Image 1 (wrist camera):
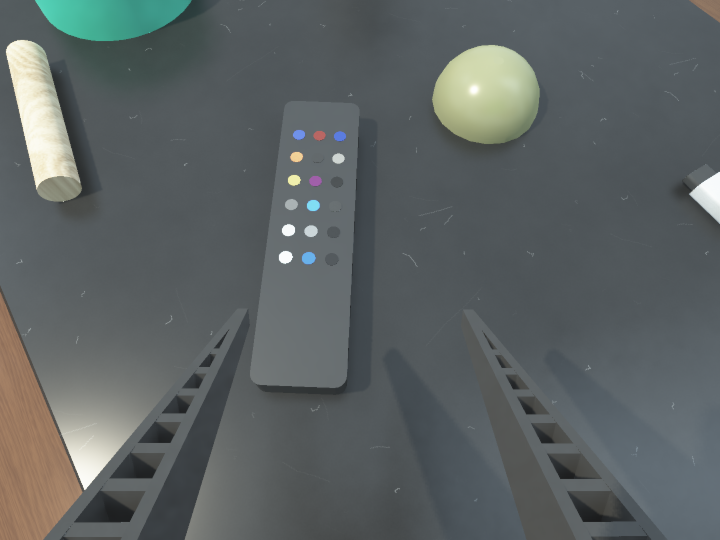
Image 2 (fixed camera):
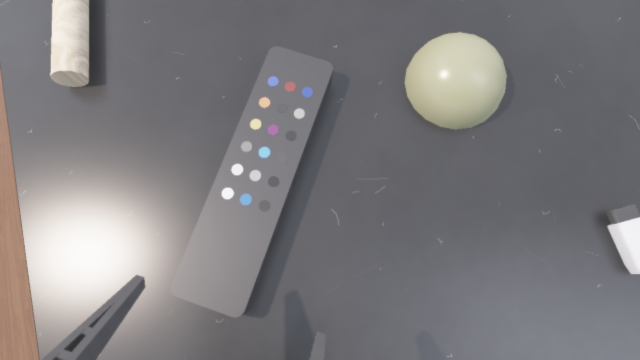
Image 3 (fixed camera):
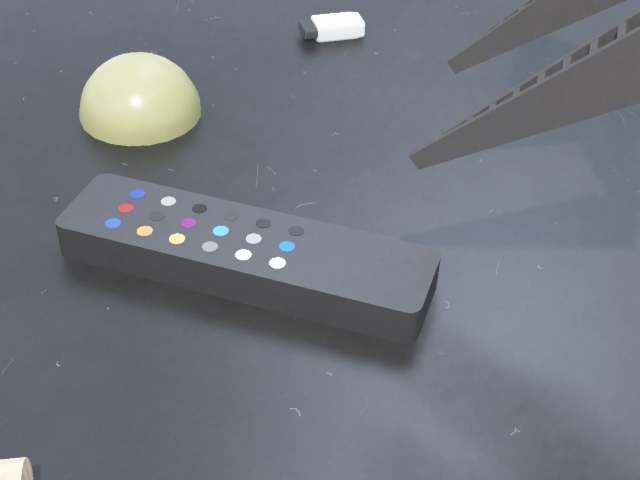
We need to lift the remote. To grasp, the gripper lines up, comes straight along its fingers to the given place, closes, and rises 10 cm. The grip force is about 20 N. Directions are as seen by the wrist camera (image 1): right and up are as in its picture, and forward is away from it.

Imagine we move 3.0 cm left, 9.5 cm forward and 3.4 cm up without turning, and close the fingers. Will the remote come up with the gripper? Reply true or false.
true
